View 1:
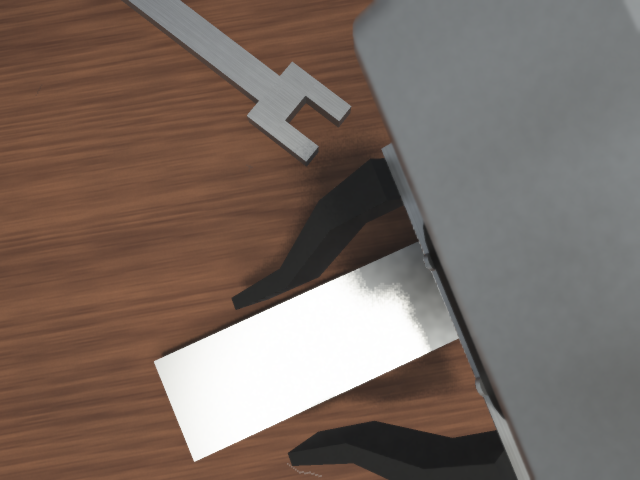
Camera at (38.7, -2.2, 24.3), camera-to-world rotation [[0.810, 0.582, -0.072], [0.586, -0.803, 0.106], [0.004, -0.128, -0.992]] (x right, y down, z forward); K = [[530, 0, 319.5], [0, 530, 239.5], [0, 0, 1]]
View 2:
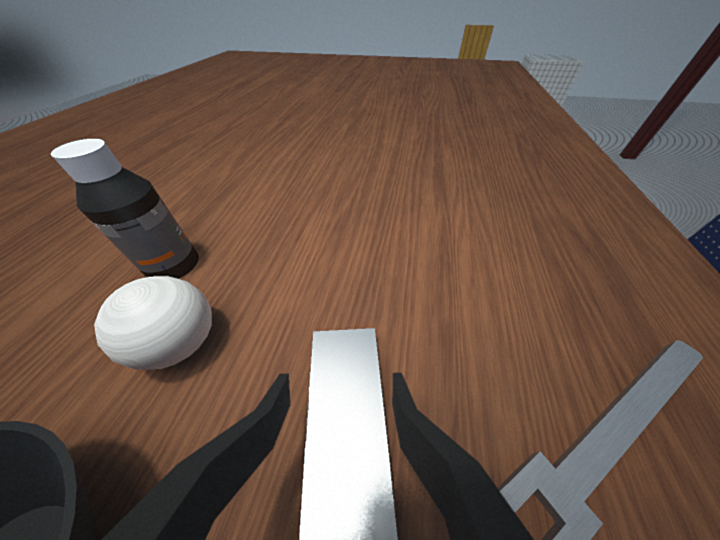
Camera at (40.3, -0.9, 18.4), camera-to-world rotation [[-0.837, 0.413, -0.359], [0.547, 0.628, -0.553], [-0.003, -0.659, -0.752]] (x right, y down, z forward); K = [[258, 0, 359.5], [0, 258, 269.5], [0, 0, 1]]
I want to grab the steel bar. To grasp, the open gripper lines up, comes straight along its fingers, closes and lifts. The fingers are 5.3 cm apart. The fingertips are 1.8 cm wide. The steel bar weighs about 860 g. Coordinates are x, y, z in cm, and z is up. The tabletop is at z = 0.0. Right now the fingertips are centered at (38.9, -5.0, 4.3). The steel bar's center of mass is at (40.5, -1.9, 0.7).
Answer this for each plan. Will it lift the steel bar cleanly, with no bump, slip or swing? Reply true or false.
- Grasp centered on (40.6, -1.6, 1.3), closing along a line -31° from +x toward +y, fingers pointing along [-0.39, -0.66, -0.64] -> true
